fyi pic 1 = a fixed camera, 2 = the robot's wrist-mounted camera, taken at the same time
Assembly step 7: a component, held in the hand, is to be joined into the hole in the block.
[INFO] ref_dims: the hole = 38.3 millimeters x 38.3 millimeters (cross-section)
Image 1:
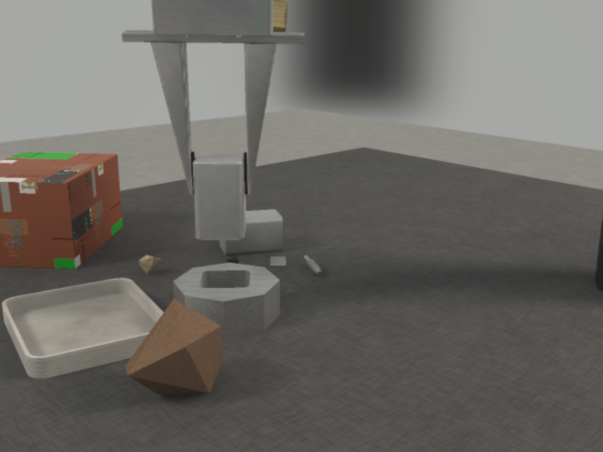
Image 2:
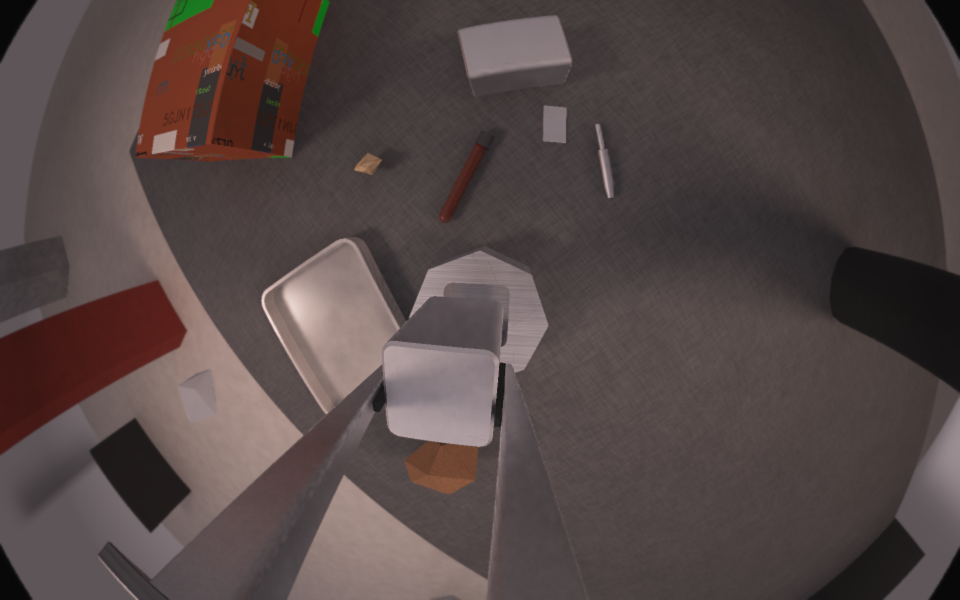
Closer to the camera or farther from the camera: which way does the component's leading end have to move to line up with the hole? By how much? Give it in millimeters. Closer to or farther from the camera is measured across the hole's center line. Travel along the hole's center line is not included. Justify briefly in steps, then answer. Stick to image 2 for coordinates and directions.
Image 2: tip at [463, 334], hole at [475, 315]
Image 1: tip at [221, 233], hole at [225, 278]
Let g be the gap along the axis, d the offset away from image 2's camera, and s the offset to the right in image 2
s ≈ -2.6 mm
In image 2 it looks 10.6 mm out along the axis: 0.31 g + 0.95 d + 0.02 s = 10.6
In image 1 it looks 35.6 mm out along the axis: 0.93 g - 0.33 d - 0.13 s = 35.6
Solving: g = 37.5 mm, d = -1.0 mm
So: Farther, 1.0 mm
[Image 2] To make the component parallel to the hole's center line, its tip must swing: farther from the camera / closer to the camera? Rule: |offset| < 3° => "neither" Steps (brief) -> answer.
If it were straight, the component would be seen about 22° from end-on
It's seen about 22° from end-on
Its rear end leans 22 - 22 = 0°
So: neither
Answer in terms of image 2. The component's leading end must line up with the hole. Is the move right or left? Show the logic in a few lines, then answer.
Tip at [463, 334], hole at [475, 315]
Gap along the axis ≈ 37.4 mm
Pushed straight in, it lands at [472, 312]
Its miss has a component of 4.5 px left
Scale that way ≈ 1.71 px/mm
Offset = 4.5 / 1.71 = 2.6 mm
So: Right
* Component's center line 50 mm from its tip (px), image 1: [219, 170]
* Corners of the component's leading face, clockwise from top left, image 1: [201, 226], [244, 226], [242, 239], [196, 239]
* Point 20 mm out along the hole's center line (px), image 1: [224, 255]
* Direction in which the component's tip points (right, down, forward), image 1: [-0.01, 0.96, 0.29]
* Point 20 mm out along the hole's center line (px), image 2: [471, 327]
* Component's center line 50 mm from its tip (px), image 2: [443, 385]
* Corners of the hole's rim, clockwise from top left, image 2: [443, 282], [510, 285], [506, 348], [443, 343]
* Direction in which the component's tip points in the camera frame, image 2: [0.09, -0.26, 0.96]
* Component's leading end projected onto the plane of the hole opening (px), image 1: [222, 278]
